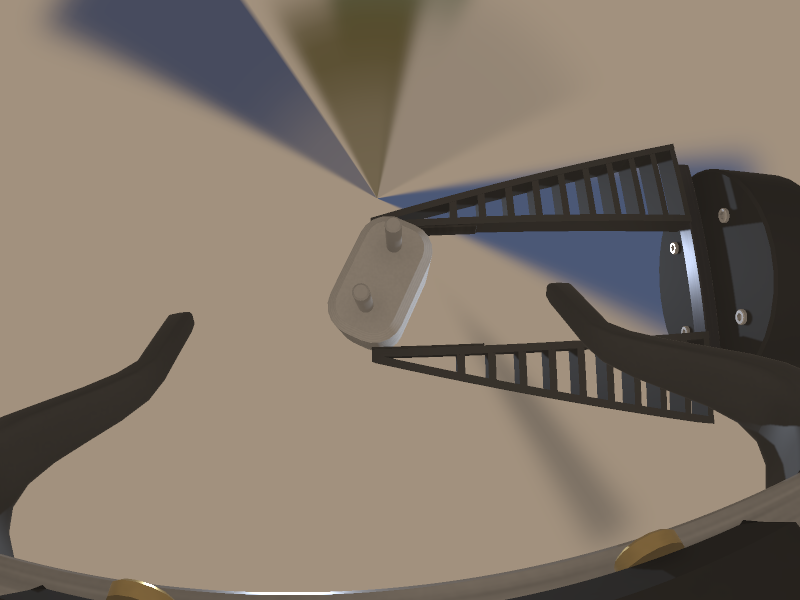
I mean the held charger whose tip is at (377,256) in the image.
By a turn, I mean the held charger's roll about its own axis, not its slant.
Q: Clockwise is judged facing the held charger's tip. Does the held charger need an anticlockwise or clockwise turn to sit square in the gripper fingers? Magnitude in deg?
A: Anticlockwise, 25 degrees
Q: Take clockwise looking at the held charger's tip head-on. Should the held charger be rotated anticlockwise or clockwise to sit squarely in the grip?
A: Anticlockwise
